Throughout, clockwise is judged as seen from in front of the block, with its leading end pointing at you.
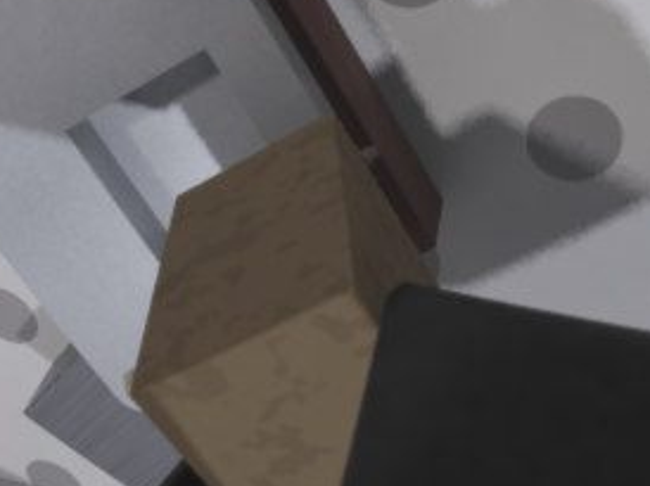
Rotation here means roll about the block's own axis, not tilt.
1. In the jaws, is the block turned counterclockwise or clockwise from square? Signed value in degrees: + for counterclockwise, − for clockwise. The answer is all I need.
+14
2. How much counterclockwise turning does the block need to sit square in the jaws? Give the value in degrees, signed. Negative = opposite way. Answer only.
-14
